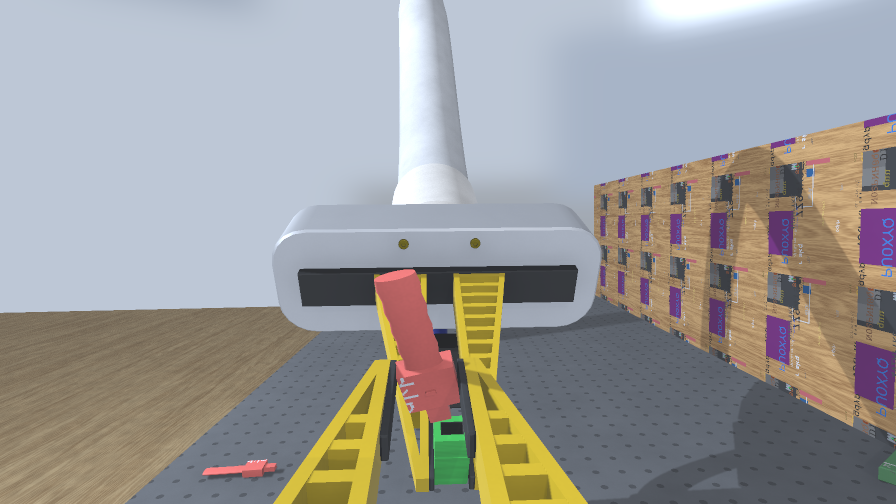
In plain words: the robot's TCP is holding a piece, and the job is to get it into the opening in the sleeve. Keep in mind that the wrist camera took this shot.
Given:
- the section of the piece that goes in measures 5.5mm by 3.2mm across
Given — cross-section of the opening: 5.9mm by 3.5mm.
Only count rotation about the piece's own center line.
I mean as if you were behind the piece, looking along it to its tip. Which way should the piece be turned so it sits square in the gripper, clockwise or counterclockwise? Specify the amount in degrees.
Clockwise, 4°
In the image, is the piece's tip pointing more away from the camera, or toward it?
Away
